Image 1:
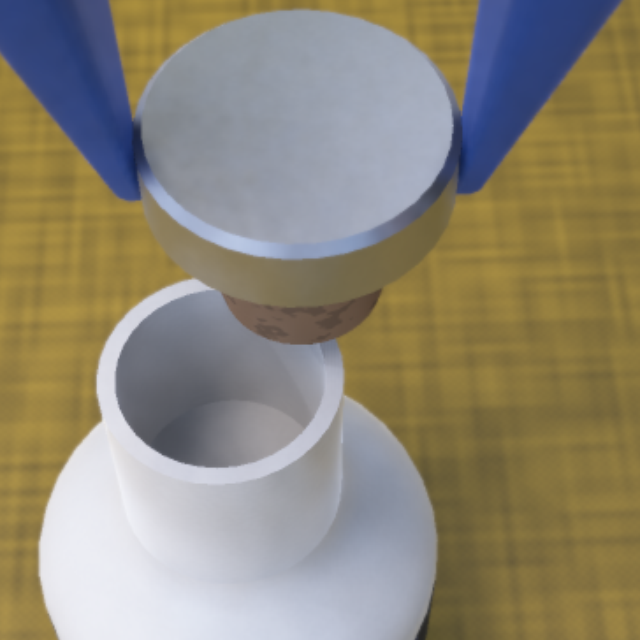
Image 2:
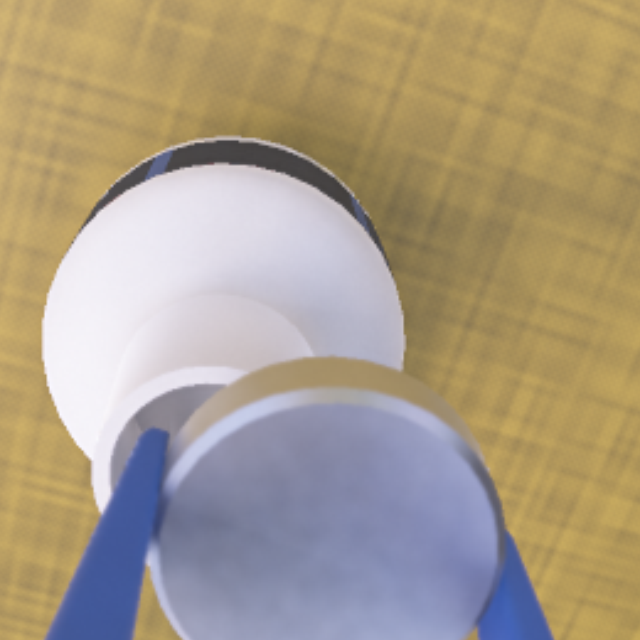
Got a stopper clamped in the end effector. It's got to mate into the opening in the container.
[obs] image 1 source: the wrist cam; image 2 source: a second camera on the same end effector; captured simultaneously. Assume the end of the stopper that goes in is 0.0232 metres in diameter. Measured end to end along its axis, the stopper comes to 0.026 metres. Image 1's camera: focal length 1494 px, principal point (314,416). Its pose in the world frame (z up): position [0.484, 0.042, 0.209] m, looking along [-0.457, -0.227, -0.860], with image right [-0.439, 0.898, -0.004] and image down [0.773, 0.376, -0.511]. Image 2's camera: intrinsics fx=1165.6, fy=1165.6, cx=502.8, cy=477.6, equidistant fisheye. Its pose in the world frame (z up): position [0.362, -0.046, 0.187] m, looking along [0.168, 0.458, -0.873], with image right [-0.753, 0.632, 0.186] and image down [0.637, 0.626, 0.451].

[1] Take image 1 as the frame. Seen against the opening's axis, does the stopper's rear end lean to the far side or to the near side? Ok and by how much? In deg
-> Far side, 0.7°
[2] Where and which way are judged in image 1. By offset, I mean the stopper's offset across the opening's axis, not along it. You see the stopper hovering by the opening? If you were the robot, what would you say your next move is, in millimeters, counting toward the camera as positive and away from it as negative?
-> +9 mm
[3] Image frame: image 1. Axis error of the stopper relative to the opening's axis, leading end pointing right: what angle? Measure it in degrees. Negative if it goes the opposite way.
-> 0.3
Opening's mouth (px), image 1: (220,375)
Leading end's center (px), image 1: (301,278)
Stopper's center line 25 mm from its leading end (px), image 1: (297,125)
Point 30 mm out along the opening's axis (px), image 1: (201,205)
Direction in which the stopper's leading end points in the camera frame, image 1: [0.01, 0.52, 0.85]
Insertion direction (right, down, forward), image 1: [0.00, 0.51, 0.86]
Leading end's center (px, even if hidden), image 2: (316,442)
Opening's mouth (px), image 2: (210,479)
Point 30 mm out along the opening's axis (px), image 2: (200,627)
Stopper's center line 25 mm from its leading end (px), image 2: (328,557)
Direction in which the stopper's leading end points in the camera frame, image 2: [-0.18, -0.44, 0.88]
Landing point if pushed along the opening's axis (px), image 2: (315,425)
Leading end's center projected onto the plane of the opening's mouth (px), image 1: (302,301)
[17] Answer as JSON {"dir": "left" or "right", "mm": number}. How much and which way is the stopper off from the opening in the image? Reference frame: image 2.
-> {"dir": "right", "mm": 12}
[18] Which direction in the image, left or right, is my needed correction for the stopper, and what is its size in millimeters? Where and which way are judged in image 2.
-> Left, 12 mm
